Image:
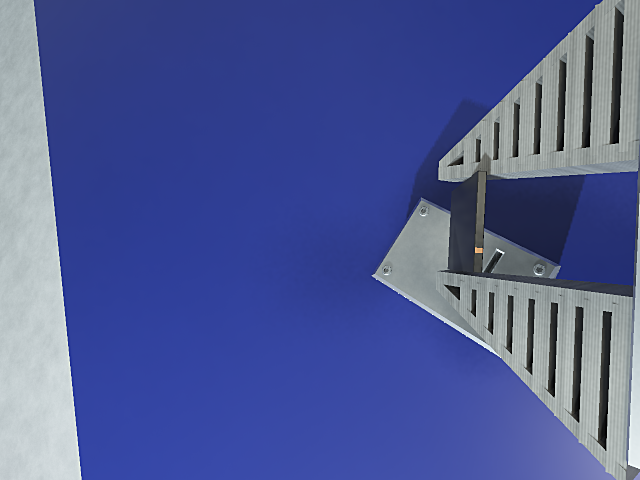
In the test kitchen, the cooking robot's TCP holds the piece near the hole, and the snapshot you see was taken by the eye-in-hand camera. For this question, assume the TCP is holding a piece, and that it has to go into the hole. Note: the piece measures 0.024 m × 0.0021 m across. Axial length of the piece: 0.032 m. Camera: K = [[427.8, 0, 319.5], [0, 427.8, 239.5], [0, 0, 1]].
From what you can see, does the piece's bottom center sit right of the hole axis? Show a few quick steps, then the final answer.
Bottom at [452, 230], hole at [483, 277]
Gap along the axis ≈ 47.1 mm
Pushed straight in, it lands at [467, 263]
Its miss has a component of 14.5 px left
Scale that way ≈ 2.65 px/mm
Offset = 14.5 / 2.65 = 5.5 mm
Answer: no
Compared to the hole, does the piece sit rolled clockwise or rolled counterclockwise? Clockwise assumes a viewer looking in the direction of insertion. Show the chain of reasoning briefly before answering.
Across its bottom, its midline runs from [451, 269] to [454, 191]
Matched to the hole, that would run from [432, 263] to [473, 197]
So it's rolled about 28° counterclockwise
Answer: counterclockwise
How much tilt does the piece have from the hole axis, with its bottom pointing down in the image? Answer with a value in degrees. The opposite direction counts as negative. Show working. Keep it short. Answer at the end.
Bottom at [452, 230]
30 mm back along its center line: [477, 222]
If it were straight, that would be at [437, 196]
The difference has a component of 27.9 px down in the image
At about 3.89 px/mm, that's 27.9 / 3.89 = 7.2 mm
Its upper end leans asin(7.2 / 30) = 14° that way, so its bottom points up in the image
Answer: -14
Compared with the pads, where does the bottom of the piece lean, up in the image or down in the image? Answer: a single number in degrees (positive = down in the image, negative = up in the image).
5
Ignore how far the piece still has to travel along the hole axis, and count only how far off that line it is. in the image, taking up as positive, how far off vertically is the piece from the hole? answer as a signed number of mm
+6.4 mm
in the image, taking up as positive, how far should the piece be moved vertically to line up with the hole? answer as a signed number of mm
-6.4 mm
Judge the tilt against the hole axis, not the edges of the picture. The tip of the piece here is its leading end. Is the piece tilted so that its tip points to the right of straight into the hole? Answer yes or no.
no
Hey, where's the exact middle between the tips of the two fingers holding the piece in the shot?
[445, 225]
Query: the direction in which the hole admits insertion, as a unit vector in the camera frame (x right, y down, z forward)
[0.40, 0.26, 0.88]
